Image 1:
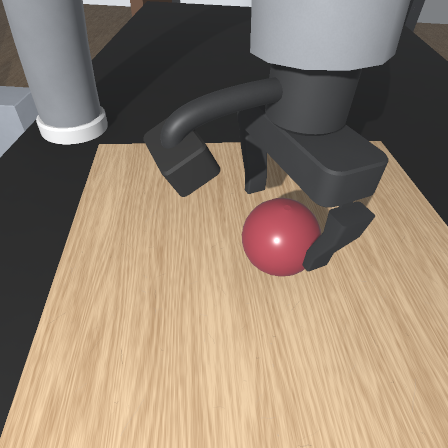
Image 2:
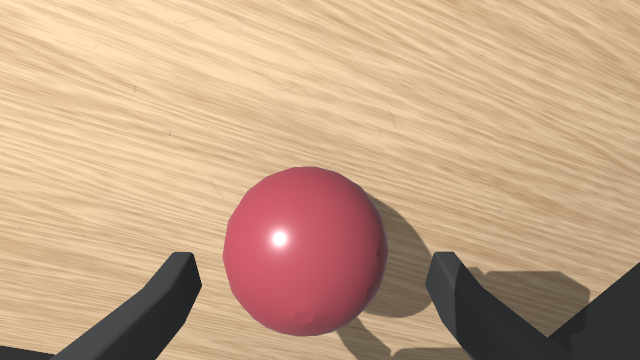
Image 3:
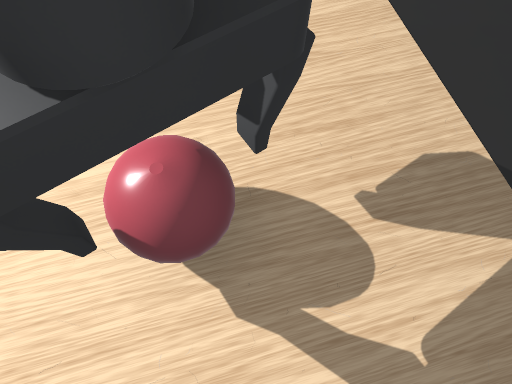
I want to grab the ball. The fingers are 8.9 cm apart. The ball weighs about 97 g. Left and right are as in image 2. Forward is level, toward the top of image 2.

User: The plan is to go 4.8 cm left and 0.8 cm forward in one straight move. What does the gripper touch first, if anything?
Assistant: The ball
